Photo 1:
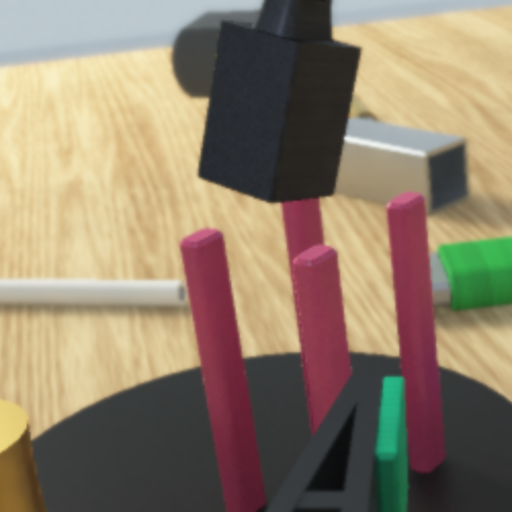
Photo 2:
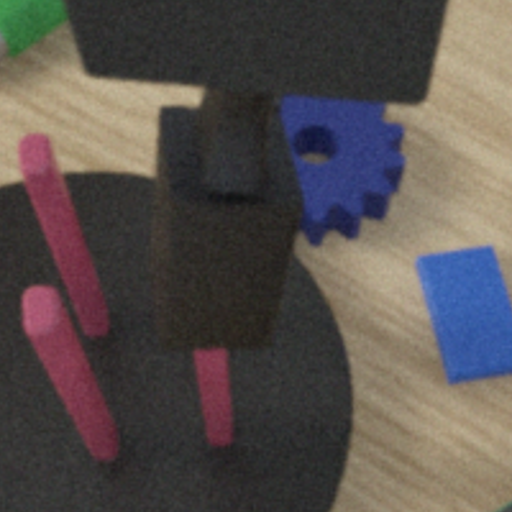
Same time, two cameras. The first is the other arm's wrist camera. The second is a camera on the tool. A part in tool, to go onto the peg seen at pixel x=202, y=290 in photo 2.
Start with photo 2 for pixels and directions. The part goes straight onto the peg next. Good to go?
No. Tilt the part's top 10 degrees to the left and 15 degrees toward the viewer, pivoting on its bottom. Shift the part 0.6 mm to the left and 9.5 mm away from the viewer. Then push it straight on.

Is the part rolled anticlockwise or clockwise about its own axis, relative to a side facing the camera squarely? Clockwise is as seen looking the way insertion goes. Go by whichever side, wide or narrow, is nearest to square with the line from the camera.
anticlockwise
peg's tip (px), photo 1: (314, 252)
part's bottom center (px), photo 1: (266, 187)
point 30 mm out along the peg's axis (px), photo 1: (288, 45)
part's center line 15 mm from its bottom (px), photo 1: (286, 76)
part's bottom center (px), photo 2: (208, 302)
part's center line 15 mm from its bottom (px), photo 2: (223, 199)
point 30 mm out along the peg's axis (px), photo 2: (183, 139)
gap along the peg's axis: 13.0 mm
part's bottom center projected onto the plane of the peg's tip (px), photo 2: (214, 352)
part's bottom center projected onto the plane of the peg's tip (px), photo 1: (279, 275)

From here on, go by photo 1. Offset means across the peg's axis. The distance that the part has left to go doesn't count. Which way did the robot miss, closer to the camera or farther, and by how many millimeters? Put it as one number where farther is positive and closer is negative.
-7.8 mm

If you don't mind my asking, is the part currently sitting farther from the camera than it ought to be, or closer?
closer

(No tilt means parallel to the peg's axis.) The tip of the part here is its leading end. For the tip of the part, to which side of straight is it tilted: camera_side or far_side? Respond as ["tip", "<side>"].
["tip", "camera_side"]

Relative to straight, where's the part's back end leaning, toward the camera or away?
It's leaning away from the camera.
